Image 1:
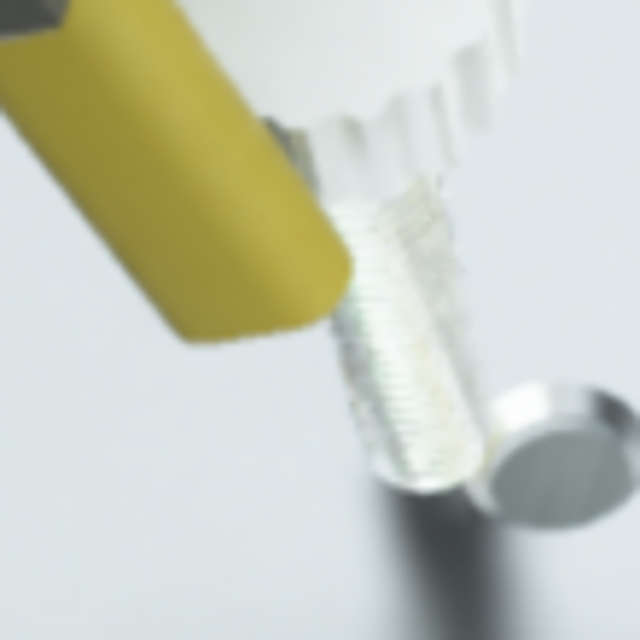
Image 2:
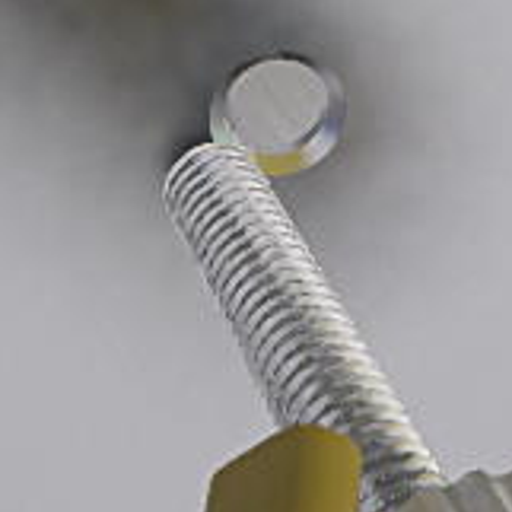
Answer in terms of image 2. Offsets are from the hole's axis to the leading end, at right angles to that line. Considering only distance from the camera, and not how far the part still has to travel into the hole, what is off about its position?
It is too far from the camera
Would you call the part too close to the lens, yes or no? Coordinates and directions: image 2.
No
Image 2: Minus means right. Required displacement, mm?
-7 mm
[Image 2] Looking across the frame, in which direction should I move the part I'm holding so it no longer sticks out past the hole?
To the right.
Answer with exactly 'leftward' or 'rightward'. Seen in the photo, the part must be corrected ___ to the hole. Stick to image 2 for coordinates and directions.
rightward
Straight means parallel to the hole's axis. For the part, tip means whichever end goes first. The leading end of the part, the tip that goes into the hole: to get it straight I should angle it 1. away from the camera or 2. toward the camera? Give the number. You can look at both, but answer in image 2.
1
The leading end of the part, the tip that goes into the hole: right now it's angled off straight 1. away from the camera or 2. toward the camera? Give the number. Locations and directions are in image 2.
2
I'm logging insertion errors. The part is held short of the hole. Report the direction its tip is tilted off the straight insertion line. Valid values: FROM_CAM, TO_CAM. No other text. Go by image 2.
TO_CAM
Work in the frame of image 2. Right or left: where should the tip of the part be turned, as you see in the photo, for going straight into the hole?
right
